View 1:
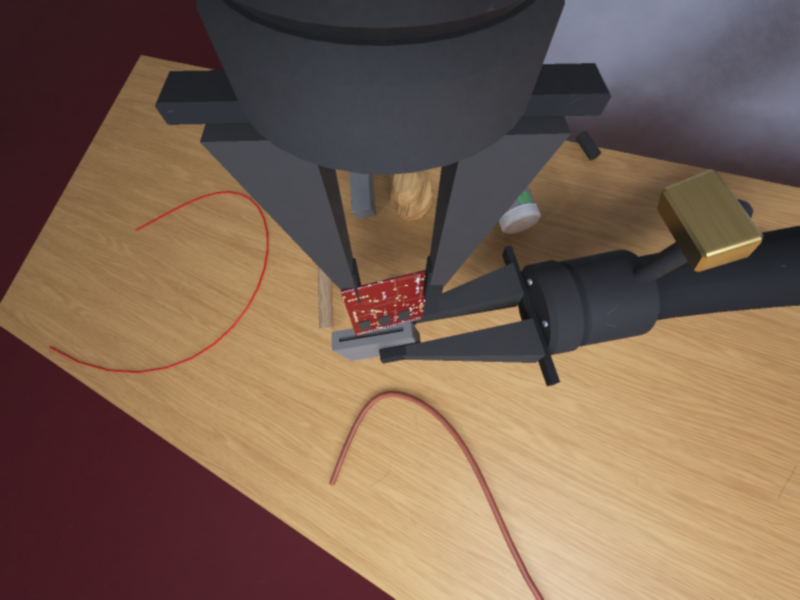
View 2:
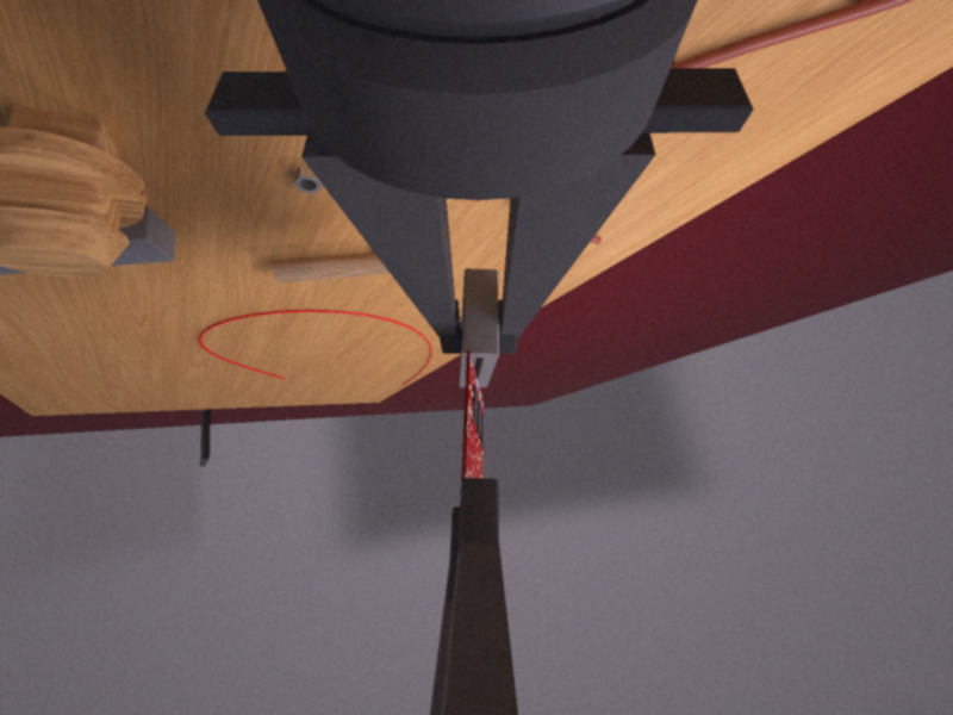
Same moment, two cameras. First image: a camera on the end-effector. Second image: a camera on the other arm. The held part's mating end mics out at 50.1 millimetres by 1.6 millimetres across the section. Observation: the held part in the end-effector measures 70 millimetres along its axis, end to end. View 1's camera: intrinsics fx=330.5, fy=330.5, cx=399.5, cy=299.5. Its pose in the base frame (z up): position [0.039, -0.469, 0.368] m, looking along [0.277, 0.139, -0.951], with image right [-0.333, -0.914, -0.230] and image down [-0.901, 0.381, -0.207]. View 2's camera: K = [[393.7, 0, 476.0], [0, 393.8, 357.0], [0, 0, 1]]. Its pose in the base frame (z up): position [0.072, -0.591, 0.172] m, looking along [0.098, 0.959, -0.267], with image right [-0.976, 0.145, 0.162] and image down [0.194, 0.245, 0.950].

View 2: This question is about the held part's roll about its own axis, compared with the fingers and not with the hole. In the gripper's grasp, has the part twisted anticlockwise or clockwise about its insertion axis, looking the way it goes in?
Anticlockwise

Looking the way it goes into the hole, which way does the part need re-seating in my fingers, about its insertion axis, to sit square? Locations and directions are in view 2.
Clockwise

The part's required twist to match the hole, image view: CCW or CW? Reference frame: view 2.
CW

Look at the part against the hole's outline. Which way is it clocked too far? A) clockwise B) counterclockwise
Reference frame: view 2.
B

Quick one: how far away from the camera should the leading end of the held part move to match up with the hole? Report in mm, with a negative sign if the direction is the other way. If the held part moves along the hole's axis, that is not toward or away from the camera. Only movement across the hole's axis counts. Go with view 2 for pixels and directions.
17

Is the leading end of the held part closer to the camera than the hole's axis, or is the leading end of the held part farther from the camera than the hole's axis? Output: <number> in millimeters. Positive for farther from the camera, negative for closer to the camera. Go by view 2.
-17

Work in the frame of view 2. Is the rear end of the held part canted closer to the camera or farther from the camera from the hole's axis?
closer

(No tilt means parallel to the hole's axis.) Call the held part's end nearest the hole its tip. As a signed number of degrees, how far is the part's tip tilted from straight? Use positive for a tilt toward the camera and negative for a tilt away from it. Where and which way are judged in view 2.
-14°
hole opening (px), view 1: (370, 334)
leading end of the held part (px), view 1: (389, 326)
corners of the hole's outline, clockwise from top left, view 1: (338, 337), (403, 326), (403, 331), (338, 342)
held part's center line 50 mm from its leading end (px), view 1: (387, 296)
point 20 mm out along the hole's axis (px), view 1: (361, 326)
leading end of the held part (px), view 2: (475, 380)
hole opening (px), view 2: (476, 373)
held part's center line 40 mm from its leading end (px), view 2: (473, 470)
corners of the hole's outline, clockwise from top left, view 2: (476, 357), (484, 357), (476, 385), (470, 384)
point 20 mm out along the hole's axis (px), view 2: (476, 413)
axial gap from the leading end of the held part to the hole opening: 8 mm
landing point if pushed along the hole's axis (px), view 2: (476, 363)
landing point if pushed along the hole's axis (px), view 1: (391, 329)

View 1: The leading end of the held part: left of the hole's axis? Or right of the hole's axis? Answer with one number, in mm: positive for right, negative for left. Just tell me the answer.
17

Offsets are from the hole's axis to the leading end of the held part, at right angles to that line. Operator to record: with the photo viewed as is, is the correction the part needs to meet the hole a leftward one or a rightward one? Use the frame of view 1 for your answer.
Leftward
